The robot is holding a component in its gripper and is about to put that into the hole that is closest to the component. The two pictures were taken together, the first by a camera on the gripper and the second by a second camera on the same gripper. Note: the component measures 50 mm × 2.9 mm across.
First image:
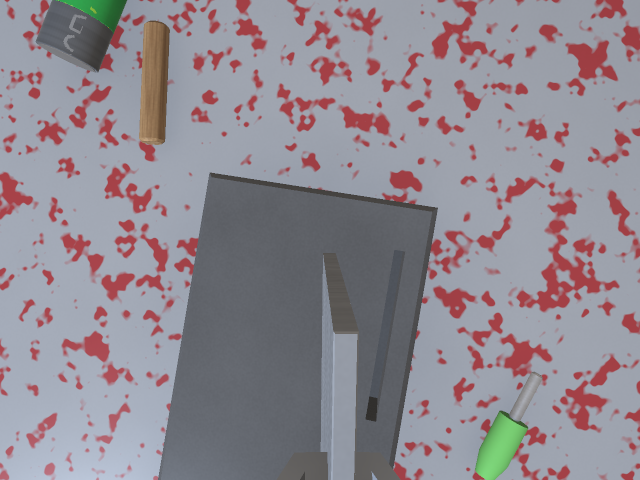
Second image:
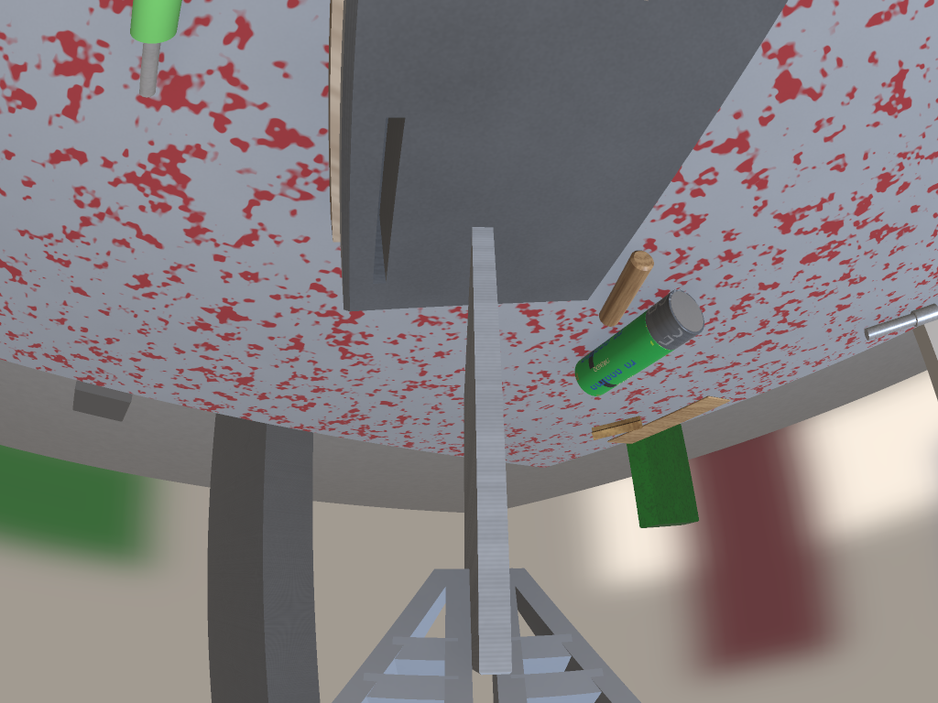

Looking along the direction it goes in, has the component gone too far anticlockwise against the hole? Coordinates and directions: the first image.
Yes
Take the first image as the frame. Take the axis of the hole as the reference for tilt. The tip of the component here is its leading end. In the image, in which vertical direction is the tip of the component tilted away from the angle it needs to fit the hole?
Up
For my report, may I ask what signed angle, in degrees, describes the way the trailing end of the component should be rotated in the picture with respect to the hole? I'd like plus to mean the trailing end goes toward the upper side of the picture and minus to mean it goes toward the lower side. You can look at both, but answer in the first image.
+9°
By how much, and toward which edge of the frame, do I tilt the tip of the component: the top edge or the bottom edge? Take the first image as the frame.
9° toward the bottom edge
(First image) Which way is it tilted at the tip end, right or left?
left
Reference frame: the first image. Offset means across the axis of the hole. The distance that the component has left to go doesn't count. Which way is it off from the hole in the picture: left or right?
Left
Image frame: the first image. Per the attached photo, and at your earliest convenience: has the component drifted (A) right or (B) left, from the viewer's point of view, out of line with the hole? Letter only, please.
B
